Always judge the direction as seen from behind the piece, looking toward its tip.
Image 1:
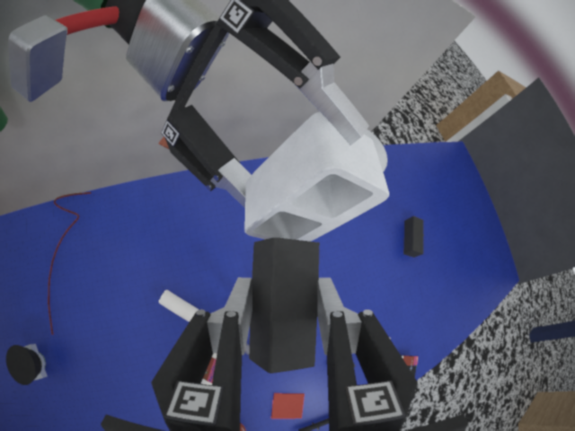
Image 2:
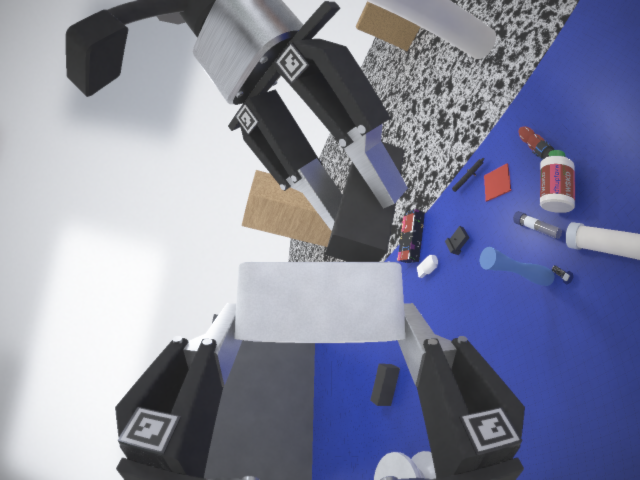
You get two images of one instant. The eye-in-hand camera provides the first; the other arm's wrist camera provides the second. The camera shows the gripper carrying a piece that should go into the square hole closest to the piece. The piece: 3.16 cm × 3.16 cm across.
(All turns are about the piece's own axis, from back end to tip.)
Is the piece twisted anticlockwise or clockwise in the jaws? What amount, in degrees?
29 degrees clockwise
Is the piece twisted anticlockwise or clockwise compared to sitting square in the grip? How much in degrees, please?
29 degrees clockwise
